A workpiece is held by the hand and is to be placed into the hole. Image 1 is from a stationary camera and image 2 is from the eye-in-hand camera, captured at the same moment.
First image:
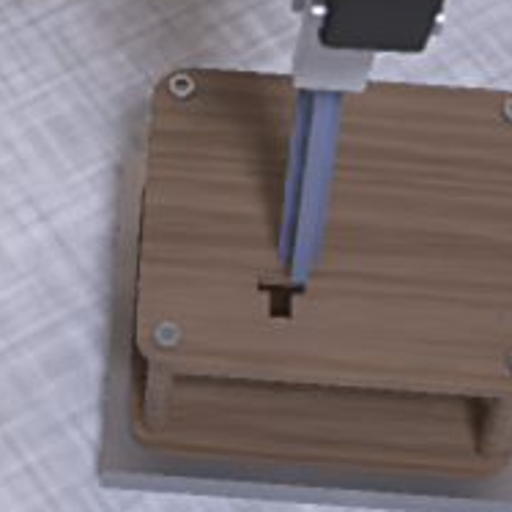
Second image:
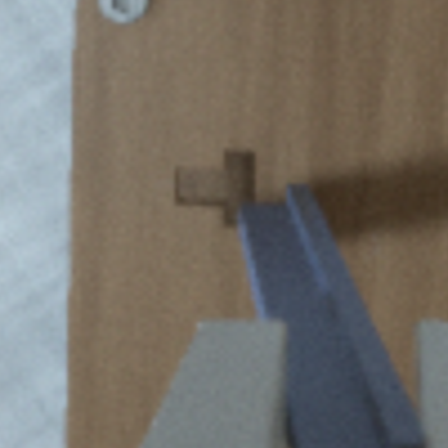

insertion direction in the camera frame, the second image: [-0.01, -0.17, 0.98]

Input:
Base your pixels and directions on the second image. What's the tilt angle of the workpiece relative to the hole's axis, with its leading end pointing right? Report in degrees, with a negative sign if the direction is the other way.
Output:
-7

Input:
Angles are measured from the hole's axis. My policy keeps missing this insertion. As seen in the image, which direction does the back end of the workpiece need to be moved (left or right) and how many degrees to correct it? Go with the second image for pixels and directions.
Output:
Left, 7 degrees
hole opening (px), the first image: (281, 297)

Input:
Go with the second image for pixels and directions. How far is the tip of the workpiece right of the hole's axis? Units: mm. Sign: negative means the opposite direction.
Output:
6.2
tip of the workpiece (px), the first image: (297, 266)

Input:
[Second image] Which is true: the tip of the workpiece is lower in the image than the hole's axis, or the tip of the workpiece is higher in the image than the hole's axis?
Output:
lower

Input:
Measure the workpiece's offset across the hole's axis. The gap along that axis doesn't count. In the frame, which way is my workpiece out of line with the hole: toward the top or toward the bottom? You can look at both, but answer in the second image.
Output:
bottom
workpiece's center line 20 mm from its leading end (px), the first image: (308, 192)
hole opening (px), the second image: (215, 187)

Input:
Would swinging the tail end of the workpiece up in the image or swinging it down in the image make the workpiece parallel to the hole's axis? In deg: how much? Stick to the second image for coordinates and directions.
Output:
1° down
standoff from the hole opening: 0.7 mm
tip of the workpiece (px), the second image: (273, 217)
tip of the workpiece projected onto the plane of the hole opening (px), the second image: (273, 215)
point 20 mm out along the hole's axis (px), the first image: (293, 236)
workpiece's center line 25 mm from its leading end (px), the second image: (294, 280)
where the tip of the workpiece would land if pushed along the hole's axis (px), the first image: (297, 268)
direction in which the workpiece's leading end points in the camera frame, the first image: [0.01, 0.59, 0.81]

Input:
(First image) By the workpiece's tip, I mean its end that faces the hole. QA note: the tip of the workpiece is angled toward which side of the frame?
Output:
Right

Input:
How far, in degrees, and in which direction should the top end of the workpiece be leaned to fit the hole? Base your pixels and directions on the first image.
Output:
3° to the right

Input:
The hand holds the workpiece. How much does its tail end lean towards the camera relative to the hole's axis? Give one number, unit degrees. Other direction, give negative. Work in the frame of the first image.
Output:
-7
